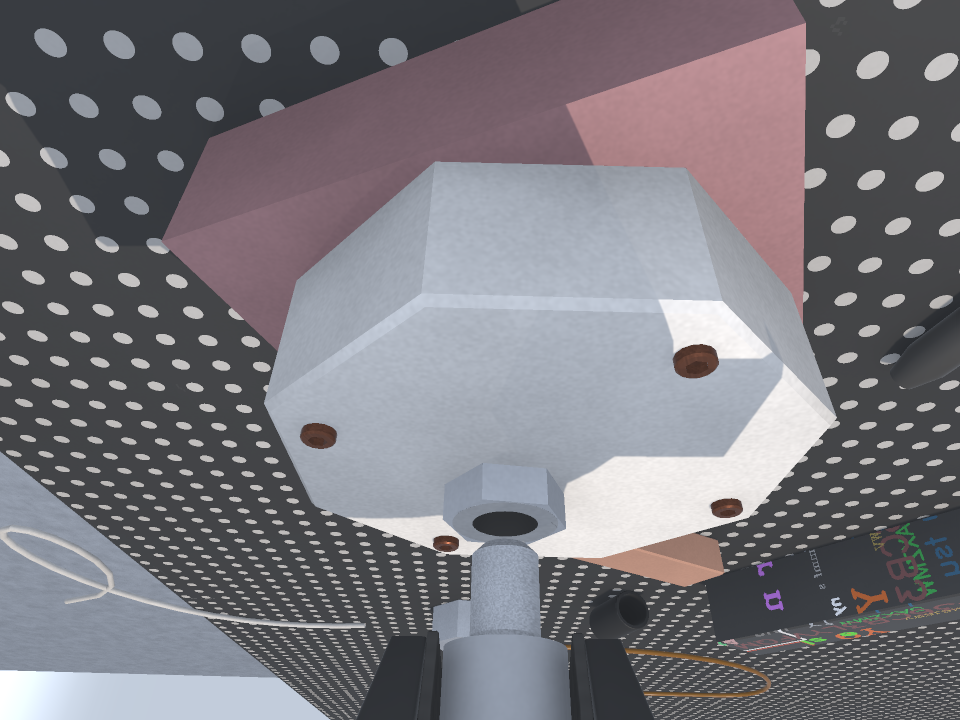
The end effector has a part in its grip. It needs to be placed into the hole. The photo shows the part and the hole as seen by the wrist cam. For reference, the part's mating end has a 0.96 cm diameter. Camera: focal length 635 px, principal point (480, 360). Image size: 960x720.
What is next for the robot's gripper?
It's lined up and straight, so guide it straight in.

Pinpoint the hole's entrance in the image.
(505, 524)

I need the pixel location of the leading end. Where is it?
(505, 547)

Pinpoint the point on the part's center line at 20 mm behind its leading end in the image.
(505, 700)

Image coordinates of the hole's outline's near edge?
(505, 510)

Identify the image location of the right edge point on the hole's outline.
(537, 524)

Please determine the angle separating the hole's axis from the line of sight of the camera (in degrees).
68 degrees

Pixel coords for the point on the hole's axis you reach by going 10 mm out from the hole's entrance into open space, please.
(505, 592)

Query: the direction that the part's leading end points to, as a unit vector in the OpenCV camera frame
[0.02, -0.80, 0.60]

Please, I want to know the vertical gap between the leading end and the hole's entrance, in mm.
3 mm

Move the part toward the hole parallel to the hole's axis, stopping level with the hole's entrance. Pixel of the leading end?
(505, 524)

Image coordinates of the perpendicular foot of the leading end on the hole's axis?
(505, 547)

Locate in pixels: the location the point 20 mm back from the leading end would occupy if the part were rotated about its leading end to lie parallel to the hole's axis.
(505, 700)
